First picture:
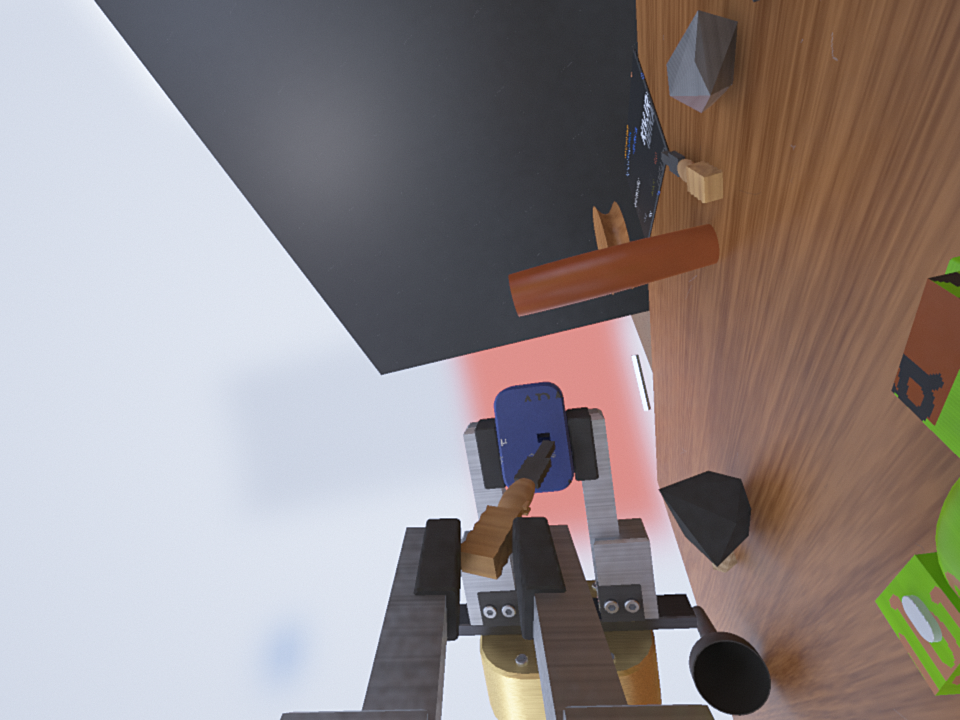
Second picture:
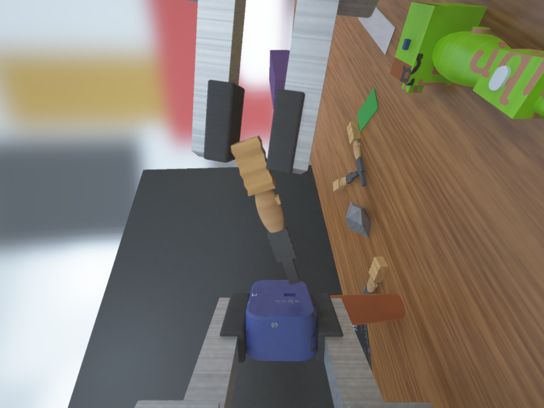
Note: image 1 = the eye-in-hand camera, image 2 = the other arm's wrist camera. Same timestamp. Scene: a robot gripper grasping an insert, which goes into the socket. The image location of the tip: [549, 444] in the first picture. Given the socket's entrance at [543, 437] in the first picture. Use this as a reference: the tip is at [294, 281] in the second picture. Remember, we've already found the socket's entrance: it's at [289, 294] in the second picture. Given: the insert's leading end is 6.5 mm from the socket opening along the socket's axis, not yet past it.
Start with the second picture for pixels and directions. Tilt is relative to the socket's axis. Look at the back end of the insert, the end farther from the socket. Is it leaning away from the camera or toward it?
Toward it
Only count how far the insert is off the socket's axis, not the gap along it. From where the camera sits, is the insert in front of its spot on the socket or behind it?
in front
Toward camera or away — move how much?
1.4 mm away from the camera.
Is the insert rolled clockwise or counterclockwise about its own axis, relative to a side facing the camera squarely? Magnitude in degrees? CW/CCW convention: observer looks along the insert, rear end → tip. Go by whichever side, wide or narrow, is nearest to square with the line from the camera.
Hard to tell from this view: probably between 36 degrees clockwise and 11 degrees counterclockwise. I'd look again from closer, or from another side.
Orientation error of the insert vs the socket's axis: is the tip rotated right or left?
Right
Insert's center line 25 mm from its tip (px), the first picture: [527, 481]
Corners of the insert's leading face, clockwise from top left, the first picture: [543, 440], [554, 440], [555, 448], [544, 447]
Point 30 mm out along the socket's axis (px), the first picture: [540, 453]
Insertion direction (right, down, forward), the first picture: [0.17, 0.00, 0.98]
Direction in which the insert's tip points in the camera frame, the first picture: [0.42, -0.32, 0.85]
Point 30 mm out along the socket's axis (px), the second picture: [289, 227]
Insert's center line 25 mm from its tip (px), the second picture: [277, 232]
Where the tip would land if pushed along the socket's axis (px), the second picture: [294, 296]
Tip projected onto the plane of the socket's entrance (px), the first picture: [550, 441]
